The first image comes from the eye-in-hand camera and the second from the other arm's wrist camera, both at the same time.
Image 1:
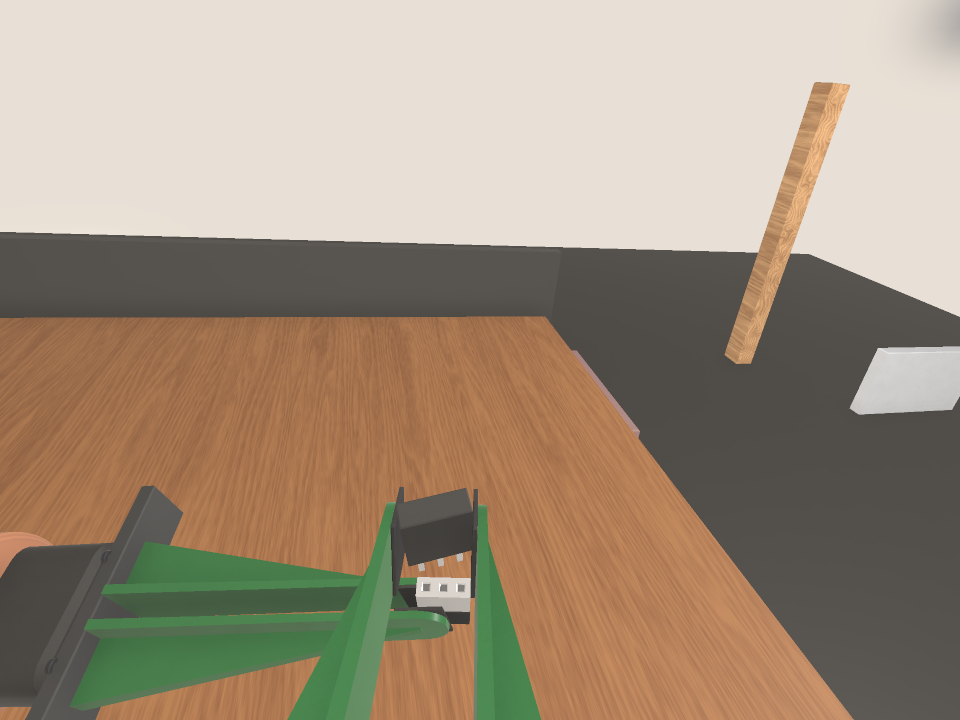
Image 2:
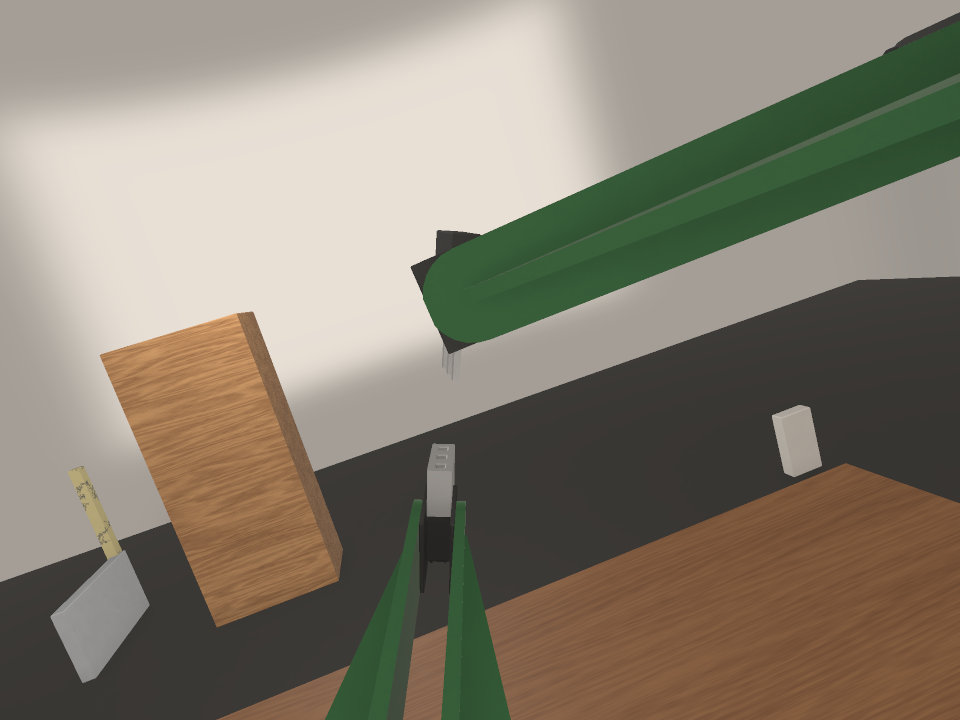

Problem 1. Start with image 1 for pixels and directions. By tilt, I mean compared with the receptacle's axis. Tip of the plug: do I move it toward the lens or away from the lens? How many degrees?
Toward the lens, 2°

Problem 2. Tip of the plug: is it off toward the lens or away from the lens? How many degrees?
Away from the lens, 2°

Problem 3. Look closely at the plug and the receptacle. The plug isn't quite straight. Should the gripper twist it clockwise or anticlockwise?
clockwise

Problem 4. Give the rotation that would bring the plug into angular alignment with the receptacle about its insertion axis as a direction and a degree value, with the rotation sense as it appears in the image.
clockwise 16 deg

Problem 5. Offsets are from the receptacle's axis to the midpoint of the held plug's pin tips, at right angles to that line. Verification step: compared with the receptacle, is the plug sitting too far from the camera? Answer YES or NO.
NO

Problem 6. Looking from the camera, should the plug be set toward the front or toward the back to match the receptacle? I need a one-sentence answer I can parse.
It should be set toward the back.

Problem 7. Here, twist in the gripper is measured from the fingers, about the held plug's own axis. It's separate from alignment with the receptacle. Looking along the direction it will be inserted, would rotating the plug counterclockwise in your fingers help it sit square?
No
